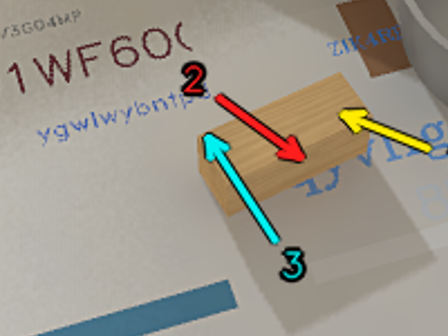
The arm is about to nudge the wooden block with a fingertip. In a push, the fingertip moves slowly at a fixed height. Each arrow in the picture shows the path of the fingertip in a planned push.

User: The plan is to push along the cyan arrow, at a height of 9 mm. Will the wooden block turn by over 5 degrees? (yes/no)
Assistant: yes

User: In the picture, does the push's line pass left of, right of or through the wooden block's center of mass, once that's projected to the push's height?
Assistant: Left of it

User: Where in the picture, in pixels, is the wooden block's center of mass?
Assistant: (284, 143)
